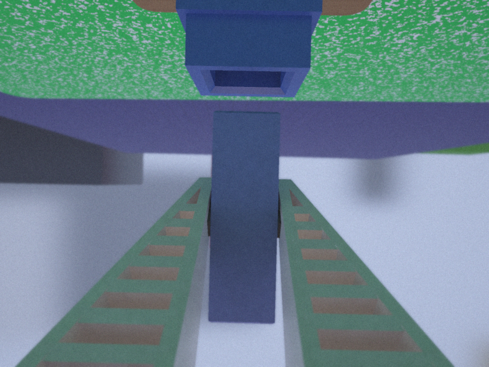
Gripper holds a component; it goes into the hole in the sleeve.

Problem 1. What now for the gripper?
It's lined up and straight, so push it straight in.
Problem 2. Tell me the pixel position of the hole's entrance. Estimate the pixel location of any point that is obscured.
(247, 83)
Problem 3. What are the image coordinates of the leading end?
(247, 116)
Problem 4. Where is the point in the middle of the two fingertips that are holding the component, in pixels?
(245, 185)
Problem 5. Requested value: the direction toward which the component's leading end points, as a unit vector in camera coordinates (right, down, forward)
[0.03, -1.00, -0.01]
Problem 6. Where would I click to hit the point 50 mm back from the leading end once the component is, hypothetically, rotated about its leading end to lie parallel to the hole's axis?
(242, 301)
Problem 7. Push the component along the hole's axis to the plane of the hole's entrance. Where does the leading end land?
(247, 83)
